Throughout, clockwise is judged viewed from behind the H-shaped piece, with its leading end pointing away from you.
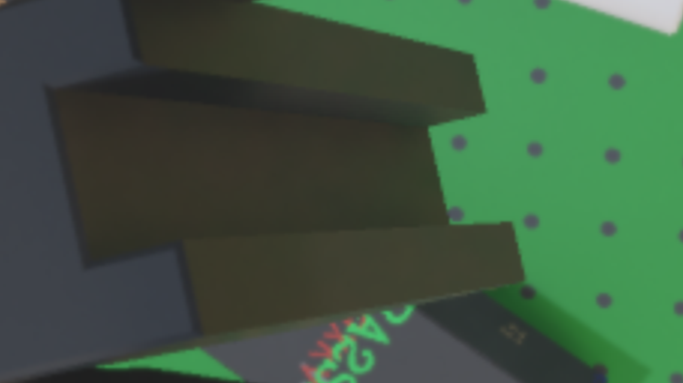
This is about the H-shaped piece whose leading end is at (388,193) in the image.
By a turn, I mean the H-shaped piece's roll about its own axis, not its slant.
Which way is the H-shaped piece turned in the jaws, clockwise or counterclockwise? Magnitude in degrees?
Counterclockwise, 13.0 deg
